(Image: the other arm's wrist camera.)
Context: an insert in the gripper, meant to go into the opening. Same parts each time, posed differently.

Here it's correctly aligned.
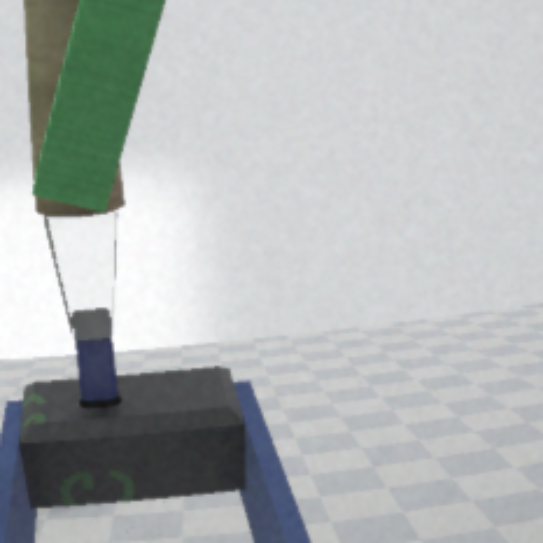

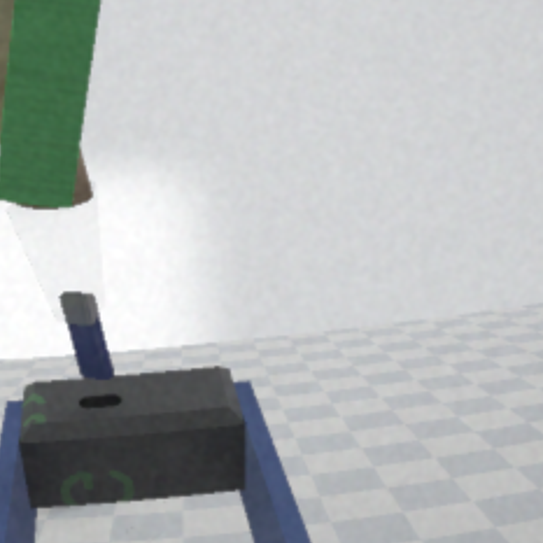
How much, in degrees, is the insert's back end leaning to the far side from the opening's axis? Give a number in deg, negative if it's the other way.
-5.4

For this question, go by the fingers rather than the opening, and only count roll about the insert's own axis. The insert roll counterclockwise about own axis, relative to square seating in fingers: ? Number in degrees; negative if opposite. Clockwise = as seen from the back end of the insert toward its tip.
-27.0

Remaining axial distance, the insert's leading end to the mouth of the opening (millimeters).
4.1 mm
